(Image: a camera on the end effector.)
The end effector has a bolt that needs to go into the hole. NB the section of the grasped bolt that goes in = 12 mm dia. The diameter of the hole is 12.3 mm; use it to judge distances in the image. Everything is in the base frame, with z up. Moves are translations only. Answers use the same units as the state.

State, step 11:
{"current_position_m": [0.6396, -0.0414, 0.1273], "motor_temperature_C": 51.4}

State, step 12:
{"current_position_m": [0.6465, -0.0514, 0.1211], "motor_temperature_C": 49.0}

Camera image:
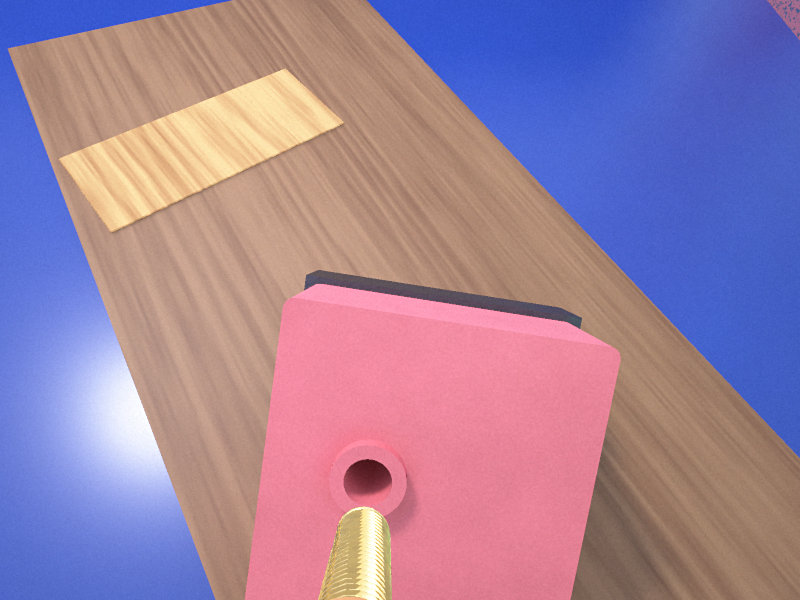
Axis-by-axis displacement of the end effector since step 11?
[0.0069, -0.0100, -0.0062]
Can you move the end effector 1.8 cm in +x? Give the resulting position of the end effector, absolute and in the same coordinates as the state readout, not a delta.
[0.6645, -0.0514, 0.1211]
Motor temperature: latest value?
49.0 C
